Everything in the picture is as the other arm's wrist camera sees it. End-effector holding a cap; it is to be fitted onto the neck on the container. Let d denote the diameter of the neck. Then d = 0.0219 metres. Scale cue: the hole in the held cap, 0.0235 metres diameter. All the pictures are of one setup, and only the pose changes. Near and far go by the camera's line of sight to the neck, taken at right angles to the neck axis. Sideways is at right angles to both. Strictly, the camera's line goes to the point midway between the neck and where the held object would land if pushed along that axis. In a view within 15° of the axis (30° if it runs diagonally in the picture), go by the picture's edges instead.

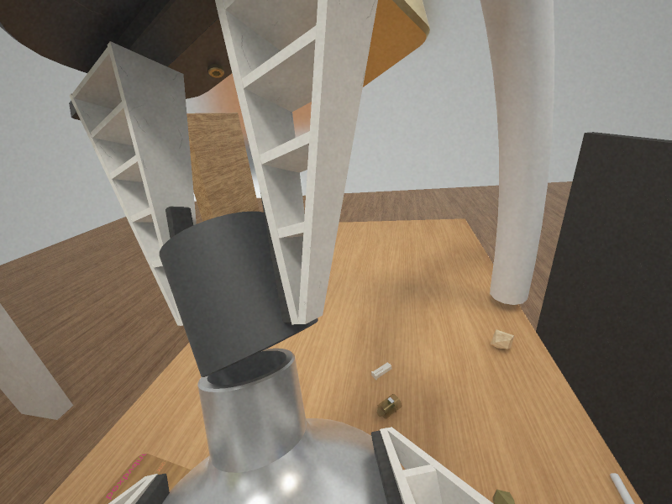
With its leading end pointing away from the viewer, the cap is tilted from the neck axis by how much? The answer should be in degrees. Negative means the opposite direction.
-14
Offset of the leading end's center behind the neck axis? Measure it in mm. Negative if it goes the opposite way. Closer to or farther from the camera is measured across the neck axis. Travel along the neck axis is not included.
-4.3
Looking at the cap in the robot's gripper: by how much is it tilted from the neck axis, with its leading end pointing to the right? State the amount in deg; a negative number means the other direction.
+11
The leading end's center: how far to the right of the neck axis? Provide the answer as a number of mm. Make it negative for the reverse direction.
+4.1
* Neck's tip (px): [248, 365]
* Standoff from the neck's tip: 4.4 mm

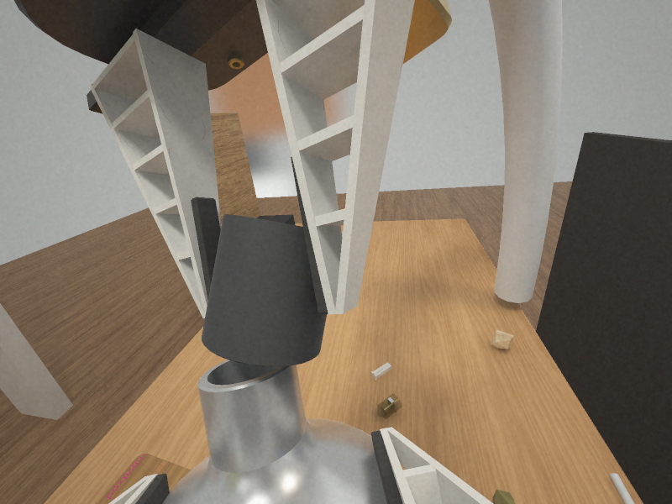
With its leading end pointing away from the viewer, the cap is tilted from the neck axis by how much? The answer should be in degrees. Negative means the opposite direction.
+7
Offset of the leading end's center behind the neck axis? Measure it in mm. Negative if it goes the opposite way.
-1.7
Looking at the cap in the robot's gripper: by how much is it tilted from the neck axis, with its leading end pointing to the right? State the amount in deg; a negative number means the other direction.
-19
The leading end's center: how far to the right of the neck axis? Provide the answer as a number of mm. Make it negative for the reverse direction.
+4.3
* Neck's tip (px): [248, 365]
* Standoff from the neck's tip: 5.1 mm

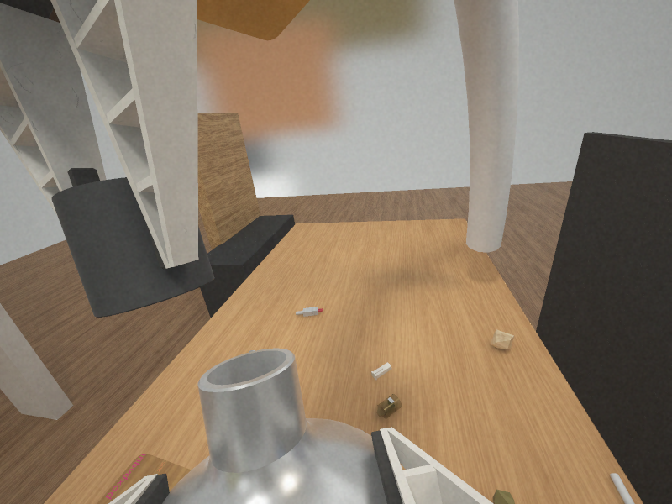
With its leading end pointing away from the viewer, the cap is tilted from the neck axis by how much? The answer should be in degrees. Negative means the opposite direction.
+4
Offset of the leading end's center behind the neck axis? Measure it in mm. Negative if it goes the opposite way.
+15.4
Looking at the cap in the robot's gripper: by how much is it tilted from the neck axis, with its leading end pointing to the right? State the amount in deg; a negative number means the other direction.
+7
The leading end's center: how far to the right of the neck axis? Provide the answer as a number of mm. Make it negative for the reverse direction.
-16.5
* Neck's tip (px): [248, 365]
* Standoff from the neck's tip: 19.6 mm
